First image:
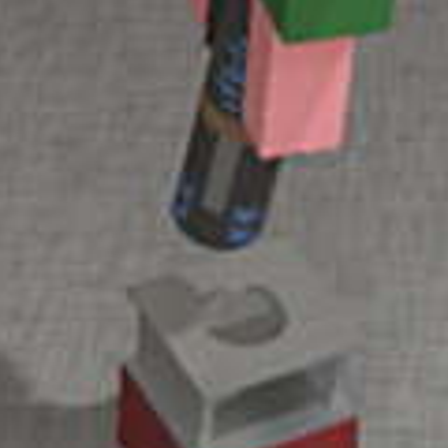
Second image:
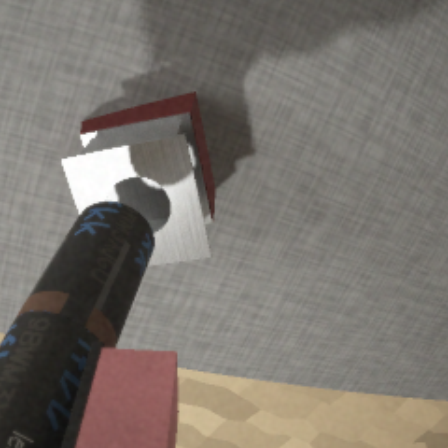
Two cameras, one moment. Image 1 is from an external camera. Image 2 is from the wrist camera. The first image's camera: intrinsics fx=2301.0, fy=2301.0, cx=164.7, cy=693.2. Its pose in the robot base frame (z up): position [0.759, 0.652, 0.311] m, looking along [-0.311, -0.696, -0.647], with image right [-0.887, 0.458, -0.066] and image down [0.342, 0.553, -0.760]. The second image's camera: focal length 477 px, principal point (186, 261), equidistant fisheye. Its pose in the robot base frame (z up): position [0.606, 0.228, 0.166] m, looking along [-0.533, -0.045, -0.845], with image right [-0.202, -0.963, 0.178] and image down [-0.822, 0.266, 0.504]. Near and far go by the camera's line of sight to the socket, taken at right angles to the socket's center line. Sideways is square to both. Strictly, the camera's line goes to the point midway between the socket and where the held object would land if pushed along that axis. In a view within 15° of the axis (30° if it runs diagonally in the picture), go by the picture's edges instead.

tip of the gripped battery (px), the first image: (217, 216)
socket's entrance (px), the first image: (242, 314)
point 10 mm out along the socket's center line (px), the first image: (246, 283)
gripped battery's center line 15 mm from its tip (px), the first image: (230, 169)
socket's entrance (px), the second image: (138, 207)
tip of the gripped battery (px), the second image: (115, 235)
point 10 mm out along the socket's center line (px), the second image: (133, 222)
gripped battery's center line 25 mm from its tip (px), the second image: (81, 302)
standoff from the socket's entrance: 32.3 mm
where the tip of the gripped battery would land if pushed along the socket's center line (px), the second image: (134, 182)
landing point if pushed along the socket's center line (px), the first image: (208, 321)
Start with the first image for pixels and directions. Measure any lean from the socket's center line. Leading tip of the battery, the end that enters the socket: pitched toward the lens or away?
Away
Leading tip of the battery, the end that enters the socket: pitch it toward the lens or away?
Toward the lens
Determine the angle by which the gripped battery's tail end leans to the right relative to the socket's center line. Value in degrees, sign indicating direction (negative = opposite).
+8
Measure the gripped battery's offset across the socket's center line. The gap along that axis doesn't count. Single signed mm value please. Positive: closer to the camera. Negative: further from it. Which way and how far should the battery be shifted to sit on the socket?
-3.5
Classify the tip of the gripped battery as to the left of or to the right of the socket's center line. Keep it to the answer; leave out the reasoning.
left
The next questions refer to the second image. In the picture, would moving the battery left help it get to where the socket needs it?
No
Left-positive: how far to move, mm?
-3.5 mm
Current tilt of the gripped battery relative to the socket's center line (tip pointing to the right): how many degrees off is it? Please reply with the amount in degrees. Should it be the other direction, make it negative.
+5
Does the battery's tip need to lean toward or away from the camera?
It needs to lean away from the camera.
